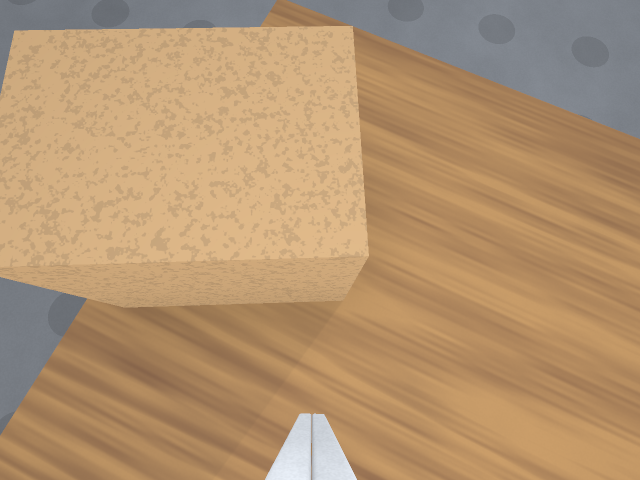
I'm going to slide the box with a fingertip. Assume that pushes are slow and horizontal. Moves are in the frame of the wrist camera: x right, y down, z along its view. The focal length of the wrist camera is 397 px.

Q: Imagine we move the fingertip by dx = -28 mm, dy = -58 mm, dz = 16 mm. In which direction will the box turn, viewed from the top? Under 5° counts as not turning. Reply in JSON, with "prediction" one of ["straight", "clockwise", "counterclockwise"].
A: {"prediction": "straight"}
